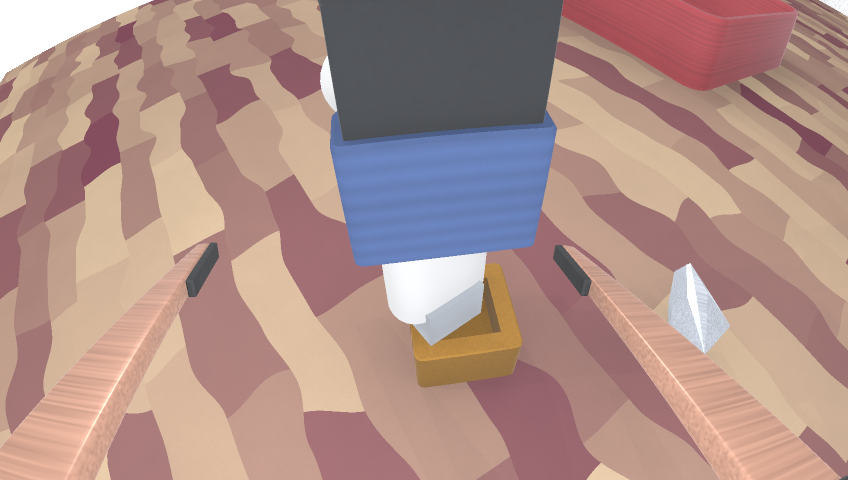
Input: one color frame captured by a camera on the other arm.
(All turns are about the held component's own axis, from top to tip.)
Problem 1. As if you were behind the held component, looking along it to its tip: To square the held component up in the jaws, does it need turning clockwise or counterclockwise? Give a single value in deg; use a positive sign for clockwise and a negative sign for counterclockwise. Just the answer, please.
29.1

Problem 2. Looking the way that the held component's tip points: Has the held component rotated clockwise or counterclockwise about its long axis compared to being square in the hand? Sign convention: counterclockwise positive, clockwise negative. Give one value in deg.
29.1

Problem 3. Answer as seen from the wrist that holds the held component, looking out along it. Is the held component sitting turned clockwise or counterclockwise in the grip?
Counterclockwise
